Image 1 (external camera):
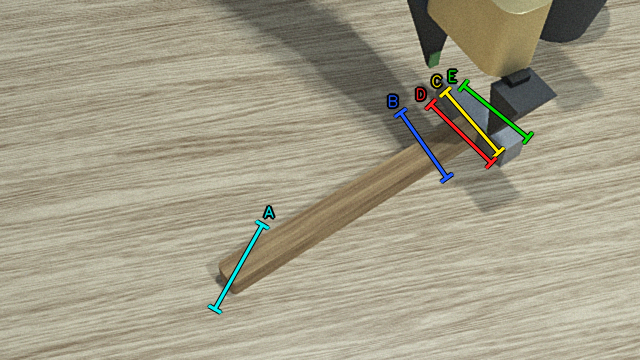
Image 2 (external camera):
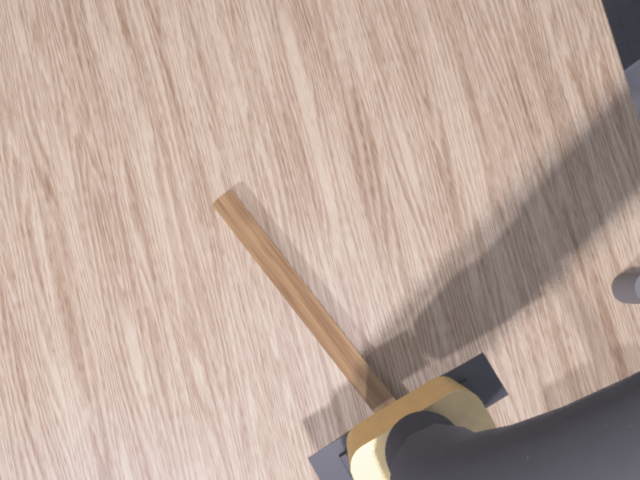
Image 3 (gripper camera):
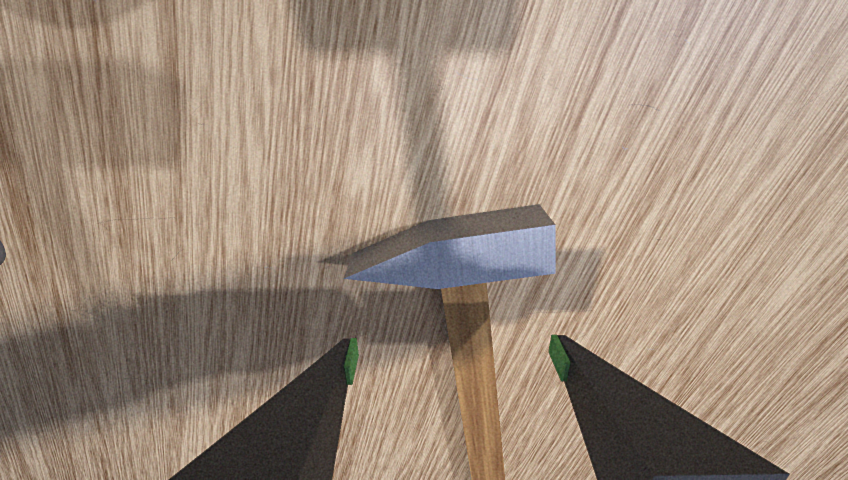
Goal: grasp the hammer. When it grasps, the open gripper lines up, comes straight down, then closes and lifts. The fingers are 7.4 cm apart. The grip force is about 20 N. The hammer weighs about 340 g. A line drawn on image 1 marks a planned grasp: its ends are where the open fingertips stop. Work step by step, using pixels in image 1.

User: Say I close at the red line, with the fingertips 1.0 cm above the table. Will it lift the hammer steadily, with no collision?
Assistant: Open fingertips: [430, 104] and [491, 162]
Way in: clear.
The fingers overlap it by 0.7 cm from their tips.
Width at the pads: 2.0 cm
Once gripped, the pads press on it head-on.
Weight: about 340 g
Center of mass: [464, 134], 0.2 cm horizontally from the middle of where it's gripped
The pads can hold that.
Answer: Yes
